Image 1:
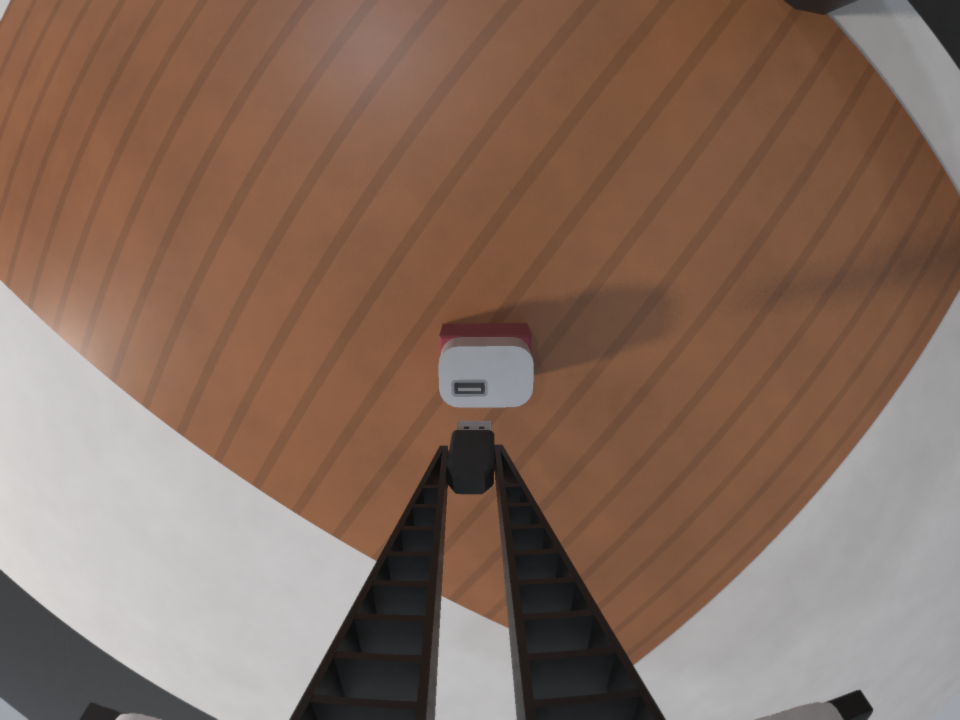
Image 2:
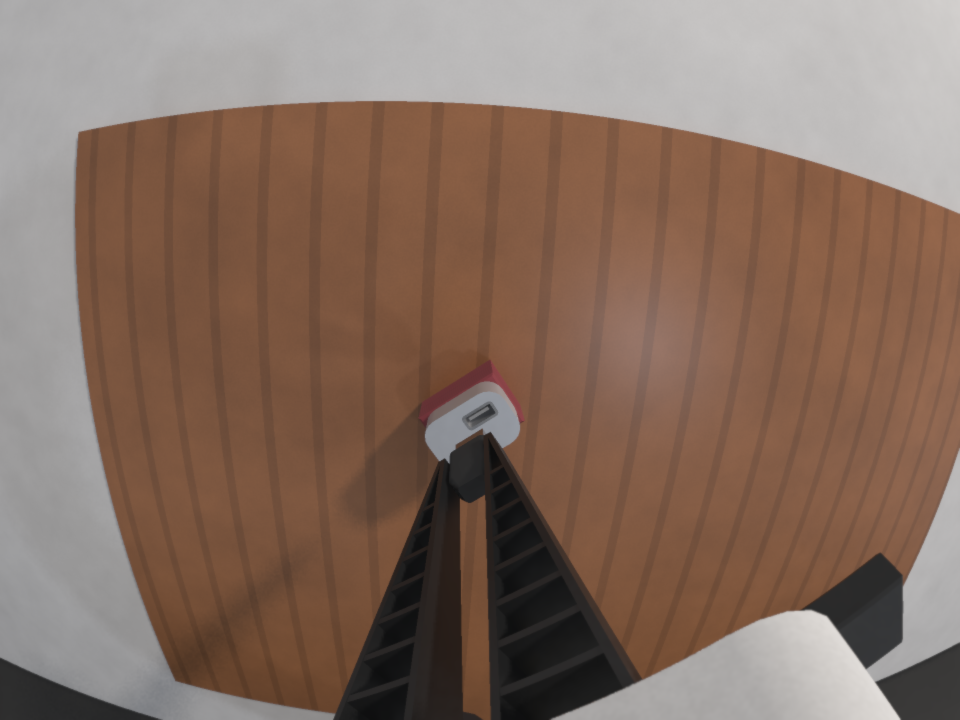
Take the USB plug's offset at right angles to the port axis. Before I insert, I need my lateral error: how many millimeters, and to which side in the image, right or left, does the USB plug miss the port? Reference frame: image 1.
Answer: 3 mm, right
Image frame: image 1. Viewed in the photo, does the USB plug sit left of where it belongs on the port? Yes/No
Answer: No
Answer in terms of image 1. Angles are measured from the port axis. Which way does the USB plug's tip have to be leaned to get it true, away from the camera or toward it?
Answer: Away
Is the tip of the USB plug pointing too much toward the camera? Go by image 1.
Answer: Yes
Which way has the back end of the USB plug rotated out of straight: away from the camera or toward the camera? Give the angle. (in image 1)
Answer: Away from the camera, 2°
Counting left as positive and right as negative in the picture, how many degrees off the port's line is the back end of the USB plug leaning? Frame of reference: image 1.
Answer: 2°
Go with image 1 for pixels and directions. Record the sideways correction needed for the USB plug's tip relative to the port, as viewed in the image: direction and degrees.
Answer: Left, 2°
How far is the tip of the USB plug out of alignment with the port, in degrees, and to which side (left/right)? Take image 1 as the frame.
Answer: 2 degrees, right
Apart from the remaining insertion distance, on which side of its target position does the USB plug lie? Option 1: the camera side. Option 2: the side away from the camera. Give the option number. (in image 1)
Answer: 2
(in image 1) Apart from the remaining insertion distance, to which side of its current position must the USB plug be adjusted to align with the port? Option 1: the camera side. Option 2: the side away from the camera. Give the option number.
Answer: 1
